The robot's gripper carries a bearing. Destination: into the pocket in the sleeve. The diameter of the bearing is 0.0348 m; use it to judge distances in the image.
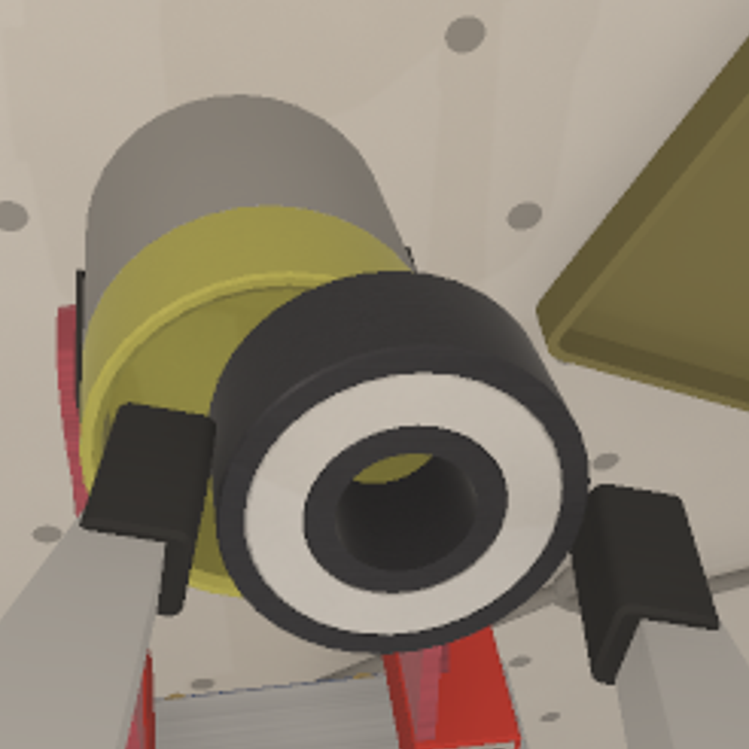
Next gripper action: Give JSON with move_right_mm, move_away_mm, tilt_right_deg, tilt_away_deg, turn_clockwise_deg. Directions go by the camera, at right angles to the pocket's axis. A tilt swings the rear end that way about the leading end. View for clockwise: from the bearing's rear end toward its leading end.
{"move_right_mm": -10.4, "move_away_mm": 0.8, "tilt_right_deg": 0, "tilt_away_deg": 1, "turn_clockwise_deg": 0}
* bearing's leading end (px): (380, 428)
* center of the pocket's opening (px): (280, 451)
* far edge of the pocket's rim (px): (316, 579)
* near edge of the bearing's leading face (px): (346, 276)
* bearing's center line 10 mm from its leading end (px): (397, 485)
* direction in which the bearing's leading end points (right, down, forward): [-0.15, -0.57, 0.81]
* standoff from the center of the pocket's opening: 2 mm
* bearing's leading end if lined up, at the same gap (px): (281, 461)
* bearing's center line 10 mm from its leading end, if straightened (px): (398, 486)
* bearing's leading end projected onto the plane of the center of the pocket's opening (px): (377, 419)
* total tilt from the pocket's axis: 1 deg
